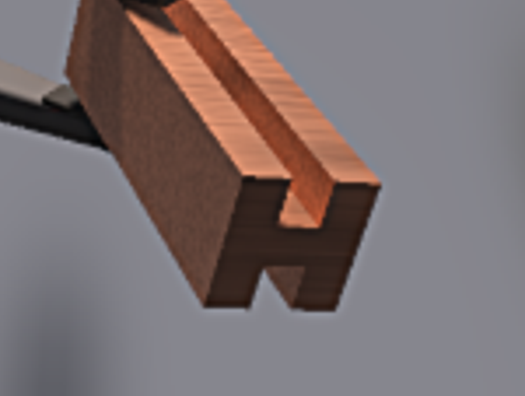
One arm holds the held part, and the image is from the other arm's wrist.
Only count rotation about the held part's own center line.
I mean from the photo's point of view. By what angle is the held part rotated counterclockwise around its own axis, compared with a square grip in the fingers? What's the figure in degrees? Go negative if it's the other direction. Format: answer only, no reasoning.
-16
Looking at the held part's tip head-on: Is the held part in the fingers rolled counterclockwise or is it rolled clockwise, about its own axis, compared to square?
clockwise
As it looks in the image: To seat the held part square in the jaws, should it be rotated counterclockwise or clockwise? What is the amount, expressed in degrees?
16° counterclockwise
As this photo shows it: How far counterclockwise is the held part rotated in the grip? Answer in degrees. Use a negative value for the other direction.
-16
